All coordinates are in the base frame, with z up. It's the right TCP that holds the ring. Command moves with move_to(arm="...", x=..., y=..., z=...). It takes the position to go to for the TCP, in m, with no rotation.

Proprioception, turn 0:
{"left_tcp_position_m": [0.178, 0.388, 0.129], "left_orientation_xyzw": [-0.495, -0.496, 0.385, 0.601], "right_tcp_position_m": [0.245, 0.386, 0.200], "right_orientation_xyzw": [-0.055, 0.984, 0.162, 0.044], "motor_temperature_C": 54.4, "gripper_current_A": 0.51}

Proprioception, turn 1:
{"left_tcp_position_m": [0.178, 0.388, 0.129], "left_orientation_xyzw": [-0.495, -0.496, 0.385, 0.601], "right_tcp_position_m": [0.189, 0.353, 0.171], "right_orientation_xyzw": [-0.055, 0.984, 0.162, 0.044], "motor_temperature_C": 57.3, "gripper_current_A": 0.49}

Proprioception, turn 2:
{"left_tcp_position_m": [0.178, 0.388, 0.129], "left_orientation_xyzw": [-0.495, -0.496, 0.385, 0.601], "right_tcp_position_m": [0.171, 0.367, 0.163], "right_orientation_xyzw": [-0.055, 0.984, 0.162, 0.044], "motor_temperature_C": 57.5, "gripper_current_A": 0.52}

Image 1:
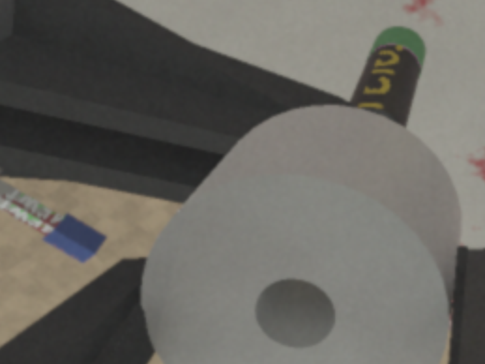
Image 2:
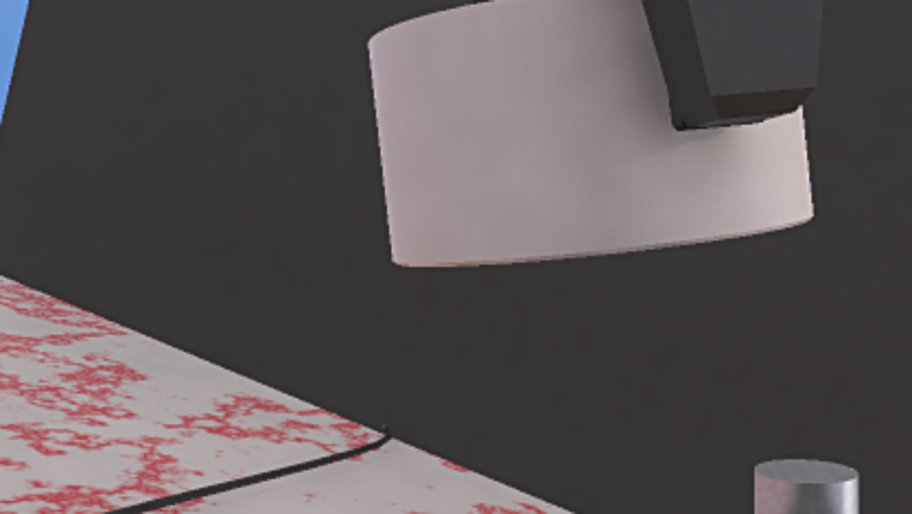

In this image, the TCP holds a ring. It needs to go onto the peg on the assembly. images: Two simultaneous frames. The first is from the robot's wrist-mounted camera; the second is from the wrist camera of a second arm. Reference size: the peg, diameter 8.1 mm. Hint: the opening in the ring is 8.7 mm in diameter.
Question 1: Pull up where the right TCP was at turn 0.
[0.245, 0.386, 0.200]
